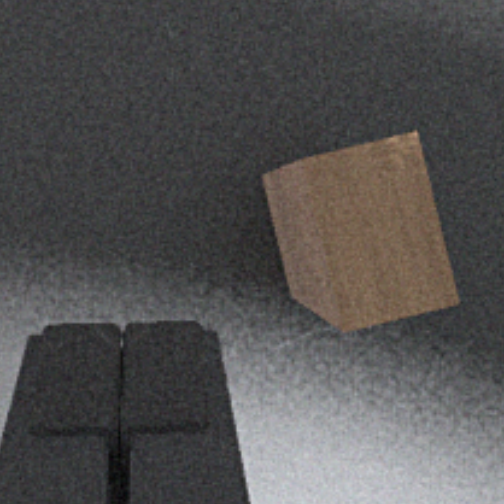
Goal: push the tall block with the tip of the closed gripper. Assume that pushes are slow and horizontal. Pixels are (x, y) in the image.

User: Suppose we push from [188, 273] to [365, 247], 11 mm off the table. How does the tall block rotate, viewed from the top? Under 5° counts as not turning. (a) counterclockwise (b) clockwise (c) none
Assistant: a
